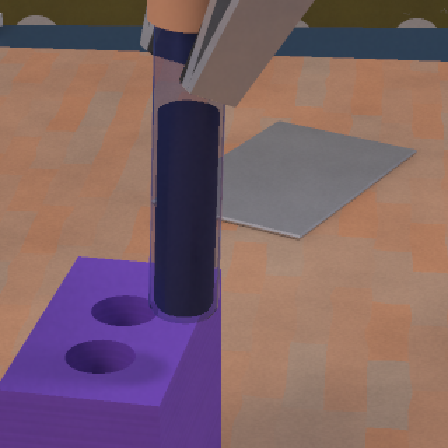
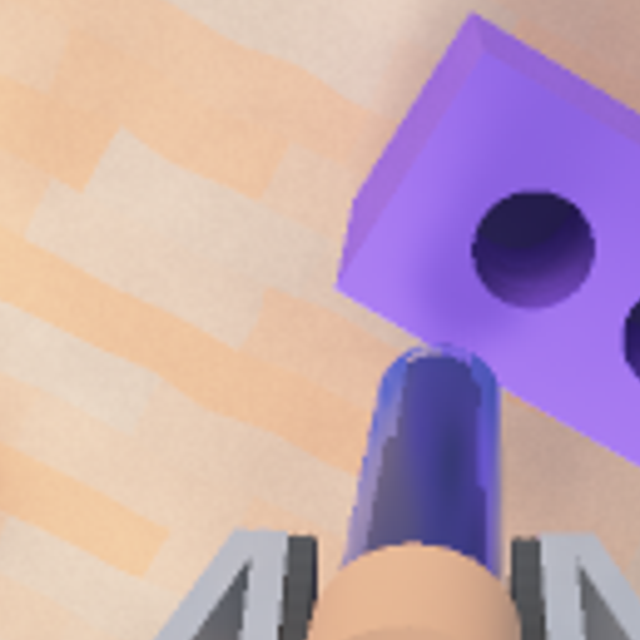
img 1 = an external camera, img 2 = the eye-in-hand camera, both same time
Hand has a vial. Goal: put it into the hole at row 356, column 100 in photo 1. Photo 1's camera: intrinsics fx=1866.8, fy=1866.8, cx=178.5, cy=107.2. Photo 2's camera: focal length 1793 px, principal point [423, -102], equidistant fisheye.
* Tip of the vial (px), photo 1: [183, 308]
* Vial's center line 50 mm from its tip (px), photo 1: [190, 37]
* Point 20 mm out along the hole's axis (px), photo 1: [97, 254]
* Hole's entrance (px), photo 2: [533, 250]
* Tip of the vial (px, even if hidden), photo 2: [439, 399]
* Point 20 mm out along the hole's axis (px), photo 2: [547, 297]
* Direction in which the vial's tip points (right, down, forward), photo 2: [0.04, -0.04, 1.00]
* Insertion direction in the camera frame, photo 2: [0.00, -0.02, 1.00]
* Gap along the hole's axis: 12.0 mm
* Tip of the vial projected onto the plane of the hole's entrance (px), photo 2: [438, 365]
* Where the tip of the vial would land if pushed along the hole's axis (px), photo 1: [183, 369]

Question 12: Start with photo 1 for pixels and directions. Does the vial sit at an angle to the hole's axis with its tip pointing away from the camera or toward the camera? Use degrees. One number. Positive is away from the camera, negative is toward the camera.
1.8

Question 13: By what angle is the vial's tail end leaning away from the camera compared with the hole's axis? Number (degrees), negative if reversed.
-1.8

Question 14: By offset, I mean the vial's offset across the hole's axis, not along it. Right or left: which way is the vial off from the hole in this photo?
It's off to the right.

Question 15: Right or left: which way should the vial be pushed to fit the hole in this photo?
It should be pushed to the left.

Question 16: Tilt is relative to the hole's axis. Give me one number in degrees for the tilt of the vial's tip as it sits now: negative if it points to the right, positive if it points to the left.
+1.7°

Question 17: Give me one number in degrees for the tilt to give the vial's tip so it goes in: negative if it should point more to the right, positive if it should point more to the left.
-1.7°

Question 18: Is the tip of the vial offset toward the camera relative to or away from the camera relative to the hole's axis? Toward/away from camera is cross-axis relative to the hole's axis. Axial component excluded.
Toward

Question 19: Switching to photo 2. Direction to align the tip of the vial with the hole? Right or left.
Right
